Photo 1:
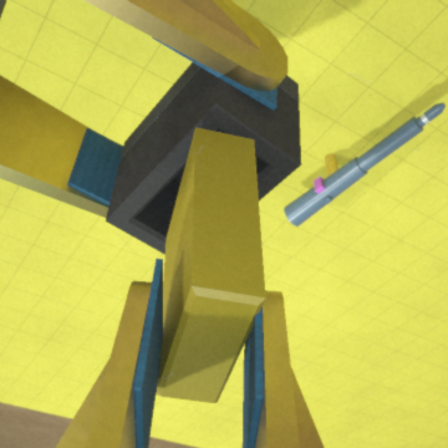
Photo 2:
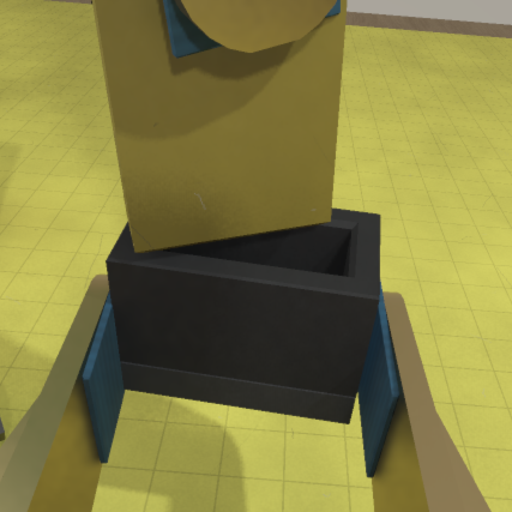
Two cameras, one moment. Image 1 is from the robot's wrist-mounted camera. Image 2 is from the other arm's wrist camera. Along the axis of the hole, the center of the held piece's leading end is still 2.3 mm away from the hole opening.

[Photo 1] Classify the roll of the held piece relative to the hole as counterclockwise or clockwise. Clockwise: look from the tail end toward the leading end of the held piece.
counterclockwise

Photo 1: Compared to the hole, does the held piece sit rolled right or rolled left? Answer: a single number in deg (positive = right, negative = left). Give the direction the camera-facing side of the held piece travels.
-24.3

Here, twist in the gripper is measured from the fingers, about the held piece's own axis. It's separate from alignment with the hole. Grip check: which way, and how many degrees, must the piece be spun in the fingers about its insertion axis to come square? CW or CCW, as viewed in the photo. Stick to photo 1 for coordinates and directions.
CCW 11.0°

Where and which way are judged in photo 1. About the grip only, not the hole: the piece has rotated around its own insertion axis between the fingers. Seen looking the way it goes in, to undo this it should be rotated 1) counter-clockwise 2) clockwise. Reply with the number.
1

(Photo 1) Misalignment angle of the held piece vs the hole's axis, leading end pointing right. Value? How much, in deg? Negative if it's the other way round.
-3.6

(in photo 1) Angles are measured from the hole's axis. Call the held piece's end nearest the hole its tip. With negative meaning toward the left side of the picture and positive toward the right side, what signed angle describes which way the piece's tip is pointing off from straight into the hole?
-3.6°

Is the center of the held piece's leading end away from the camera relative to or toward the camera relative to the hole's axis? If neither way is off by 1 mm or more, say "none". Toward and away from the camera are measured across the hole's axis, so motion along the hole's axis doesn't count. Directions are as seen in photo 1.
toward

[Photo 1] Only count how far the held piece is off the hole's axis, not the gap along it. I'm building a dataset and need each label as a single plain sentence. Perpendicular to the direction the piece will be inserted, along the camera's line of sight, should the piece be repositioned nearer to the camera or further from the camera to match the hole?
It should be repositioned further from the camera.

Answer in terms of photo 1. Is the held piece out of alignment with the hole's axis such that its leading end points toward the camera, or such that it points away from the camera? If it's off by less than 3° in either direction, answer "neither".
neither

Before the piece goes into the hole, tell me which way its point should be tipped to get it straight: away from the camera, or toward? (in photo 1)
Toward

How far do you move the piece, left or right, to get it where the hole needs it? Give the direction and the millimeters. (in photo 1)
2 mm left

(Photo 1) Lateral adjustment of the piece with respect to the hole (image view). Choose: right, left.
Left

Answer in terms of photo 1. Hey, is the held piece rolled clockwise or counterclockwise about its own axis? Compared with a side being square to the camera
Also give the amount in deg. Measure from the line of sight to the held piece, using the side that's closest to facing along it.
clockwise, 13.1°
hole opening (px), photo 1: (197, 195)
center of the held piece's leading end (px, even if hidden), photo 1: (206, 190)
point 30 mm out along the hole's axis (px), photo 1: (186, 295)
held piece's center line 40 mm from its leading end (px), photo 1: (206, 329)
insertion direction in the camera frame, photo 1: [0.06, -0.77, 0.63]
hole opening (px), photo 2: (252, 234)
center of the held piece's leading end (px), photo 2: (227, 221)
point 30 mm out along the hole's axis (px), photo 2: (263, 61)
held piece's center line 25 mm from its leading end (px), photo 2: (220, 74)
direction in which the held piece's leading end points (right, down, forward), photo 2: [0.00, 0.78, 0.62]
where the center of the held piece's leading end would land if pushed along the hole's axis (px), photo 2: (227, 232)
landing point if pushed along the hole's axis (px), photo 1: (207, 183)
